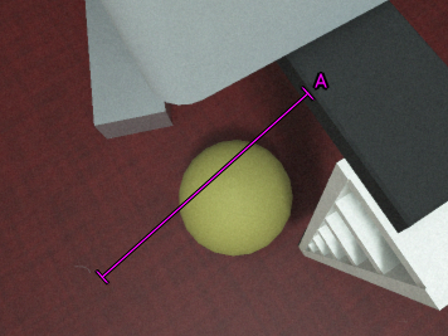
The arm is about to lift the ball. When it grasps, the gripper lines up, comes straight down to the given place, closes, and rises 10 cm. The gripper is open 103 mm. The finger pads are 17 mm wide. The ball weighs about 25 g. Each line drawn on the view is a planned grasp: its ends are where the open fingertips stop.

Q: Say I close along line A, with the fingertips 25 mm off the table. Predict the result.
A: It's held firmly, and lifts cleanly.
